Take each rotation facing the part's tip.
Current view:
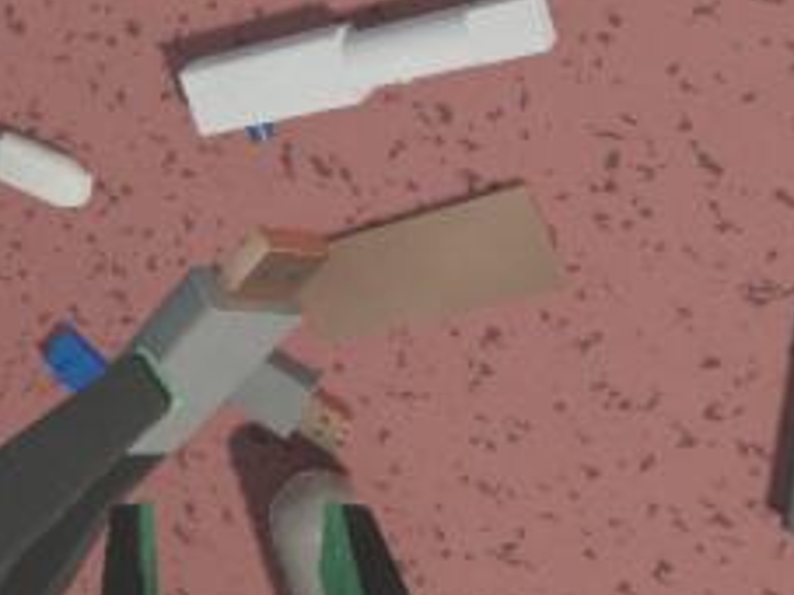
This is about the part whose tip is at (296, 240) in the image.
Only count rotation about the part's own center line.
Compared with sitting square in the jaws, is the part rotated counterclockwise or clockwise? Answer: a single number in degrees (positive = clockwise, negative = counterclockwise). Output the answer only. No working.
23.3
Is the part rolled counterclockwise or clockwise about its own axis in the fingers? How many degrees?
Clockwise, 23.3°
